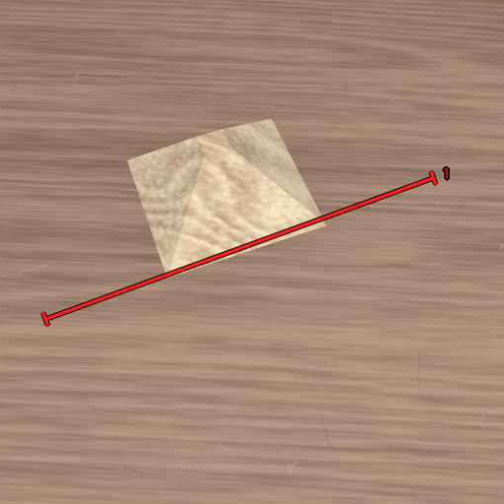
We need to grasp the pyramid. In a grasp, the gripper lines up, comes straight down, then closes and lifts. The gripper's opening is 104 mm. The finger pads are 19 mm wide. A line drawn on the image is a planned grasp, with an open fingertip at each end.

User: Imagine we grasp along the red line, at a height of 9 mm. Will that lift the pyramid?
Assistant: No
